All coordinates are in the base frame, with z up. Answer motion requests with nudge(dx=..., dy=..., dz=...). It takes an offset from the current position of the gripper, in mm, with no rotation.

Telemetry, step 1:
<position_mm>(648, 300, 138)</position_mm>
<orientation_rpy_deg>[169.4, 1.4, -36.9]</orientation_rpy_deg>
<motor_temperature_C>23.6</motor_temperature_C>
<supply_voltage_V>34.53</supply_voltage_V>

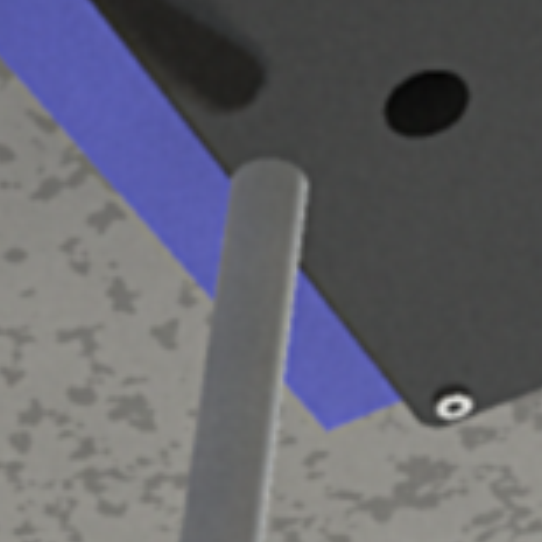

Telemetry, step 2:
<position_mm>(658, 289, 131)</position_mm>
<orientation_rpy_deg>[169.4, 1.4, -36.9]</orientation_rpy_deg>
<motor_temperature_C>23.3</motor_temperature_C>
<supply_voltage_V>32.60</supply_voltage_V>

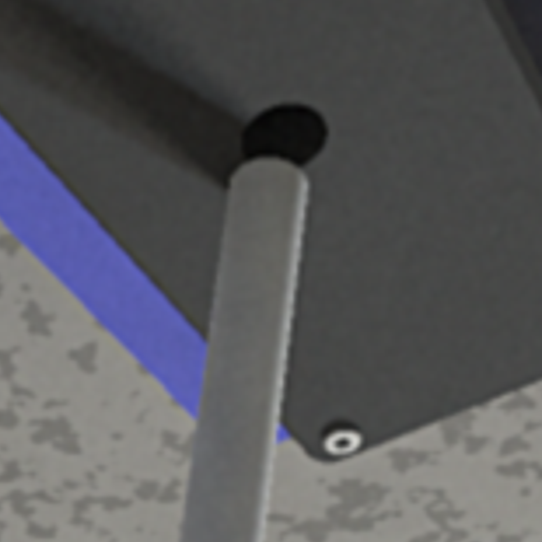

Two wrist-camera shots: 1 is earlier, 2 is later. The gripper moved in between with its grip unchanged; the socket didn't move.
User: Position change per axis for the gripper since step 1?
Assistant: (10, -11, -7)
